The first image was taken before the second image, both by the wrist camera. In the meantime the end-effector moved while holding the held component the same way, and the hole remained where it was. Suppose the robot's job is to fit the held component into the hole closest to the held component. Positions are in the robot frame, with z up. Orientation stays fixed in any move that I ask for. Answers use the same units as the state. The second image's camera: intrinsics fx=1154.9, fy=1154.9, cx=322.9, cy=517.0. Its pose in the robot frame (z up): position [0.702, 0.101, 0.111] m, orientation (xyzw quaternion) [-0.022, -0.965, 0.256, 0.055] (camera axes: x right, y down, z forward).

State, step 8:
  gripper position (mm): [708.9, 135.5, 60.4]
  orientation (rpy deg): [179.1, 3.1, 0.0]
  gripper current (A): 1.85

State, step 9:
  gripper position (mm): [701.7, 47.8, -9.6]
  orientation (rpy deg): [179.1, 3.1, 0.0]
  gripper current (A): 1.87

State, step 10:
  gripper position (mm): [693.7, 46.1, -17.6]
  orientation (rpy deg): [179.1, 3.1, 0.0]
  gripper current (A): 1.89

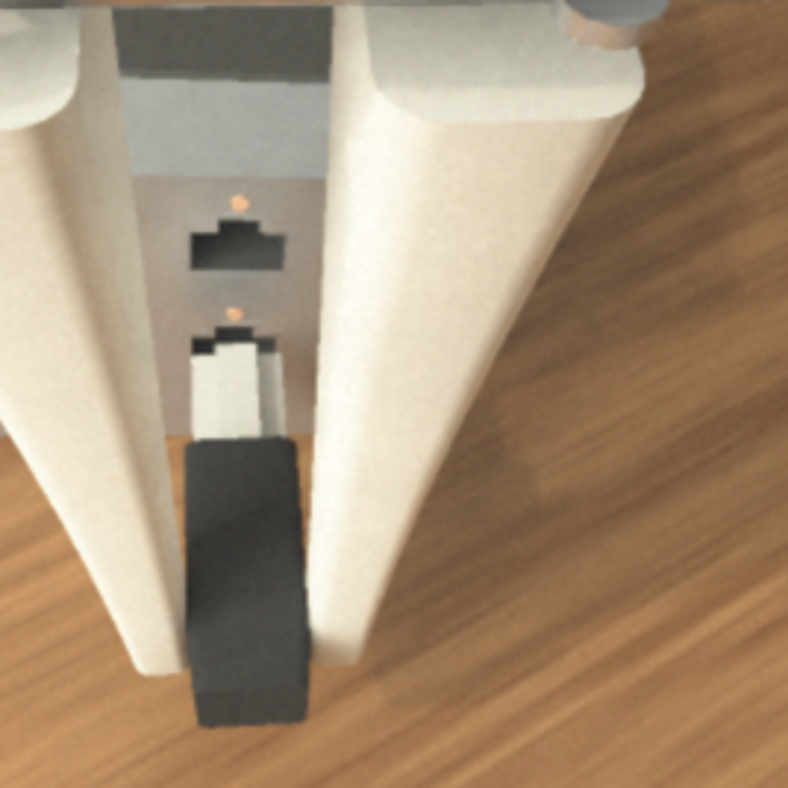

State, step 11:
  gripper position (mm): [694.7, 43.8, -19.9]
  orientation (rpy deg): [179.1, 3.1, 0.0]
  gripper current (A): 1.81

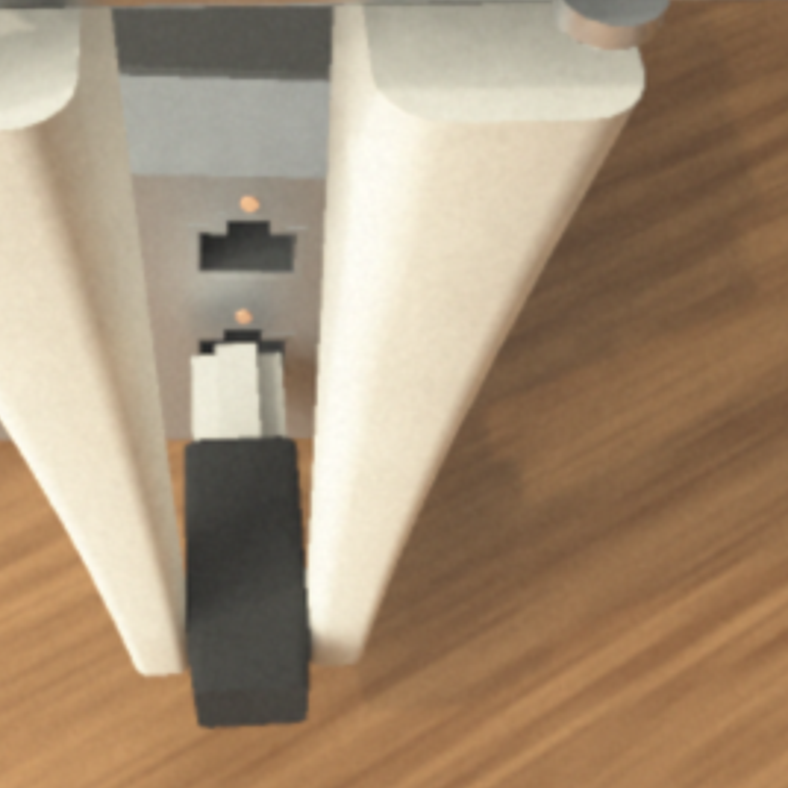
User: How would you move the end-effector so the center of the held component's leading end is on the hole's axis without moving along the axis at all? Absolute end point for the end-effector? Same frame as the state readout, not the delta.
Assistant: [693.8, 43.8, -22.7]
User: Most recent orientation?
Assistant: [179.1, 3.1, 0.0]
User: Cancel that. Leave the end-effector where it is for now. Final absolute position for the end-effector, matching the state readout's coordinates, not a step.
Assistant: [694.7, 43.8, -19.9]
